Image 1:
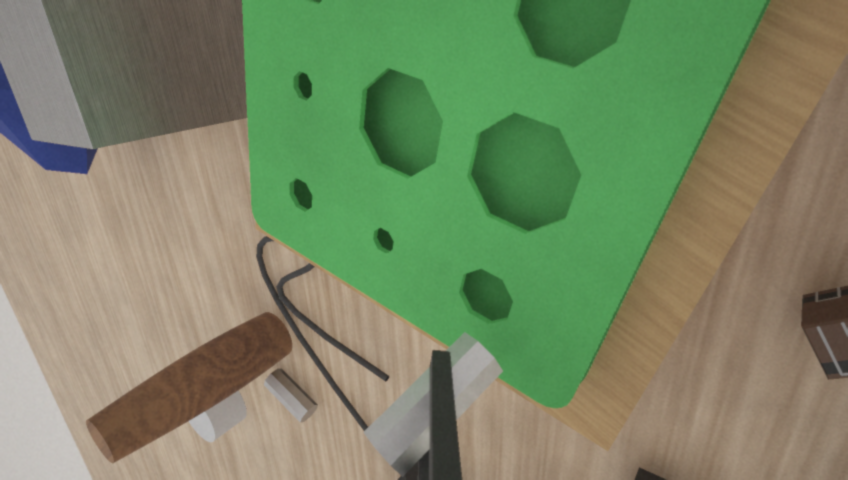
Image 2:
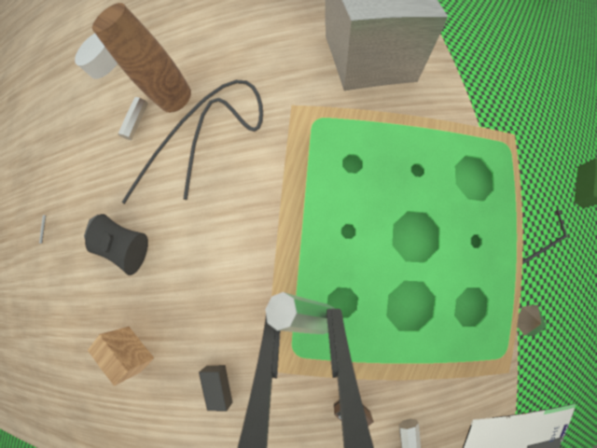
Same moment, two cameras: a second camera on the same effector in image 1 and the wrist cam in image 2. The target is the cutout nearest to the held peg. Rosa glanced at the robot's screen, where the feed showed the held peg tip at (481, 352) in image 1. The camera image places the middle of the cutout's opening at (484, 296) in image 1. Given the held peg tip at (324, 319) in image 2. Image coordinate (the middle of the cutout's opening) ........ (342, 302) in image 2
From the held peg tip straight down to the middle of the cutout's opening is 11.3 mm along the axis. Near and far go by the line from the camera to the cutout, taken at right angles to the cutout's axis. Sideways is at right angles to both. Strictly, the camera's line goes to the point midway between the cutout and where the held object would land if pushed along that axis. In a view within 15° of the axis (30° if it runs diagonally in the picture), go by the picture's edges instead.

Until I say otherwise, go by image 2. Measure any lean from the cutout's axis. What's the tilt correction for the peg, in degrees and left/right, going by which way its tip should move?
29° left
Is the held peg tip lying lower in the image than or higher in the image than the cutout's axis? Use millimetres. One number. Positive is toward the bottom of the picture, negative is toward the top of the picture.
7.0
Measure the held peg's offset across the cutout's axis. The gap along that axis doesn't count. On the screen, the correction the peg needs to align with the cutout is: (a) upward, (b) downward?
(a) upward
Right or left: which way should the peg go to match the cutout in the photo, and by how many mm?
Right, 10.1 mm
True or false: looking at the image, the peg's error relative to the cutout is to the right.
False
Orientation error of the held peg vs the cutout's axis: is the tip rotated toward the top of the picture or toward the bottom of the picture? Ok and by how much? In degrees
down, 13°
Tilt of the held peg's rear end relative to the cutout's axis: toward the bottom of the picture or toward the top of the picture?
up
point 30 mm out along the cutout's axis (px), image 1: (426, 348)
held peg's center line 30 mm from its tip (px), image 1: (405, 430)
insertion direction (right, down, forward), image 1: [0.58, -0.37, 0.72]
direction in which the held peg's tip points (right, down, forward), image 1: [0.72, -0.65, 0.25]
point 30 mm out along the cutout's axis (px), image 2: (347, 310)
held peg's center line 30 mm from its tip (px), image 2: (291, 313)
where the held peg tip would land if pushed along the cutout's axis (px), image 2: (324, 315)
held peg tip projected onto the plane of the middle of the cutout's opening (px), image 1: (500, 333)
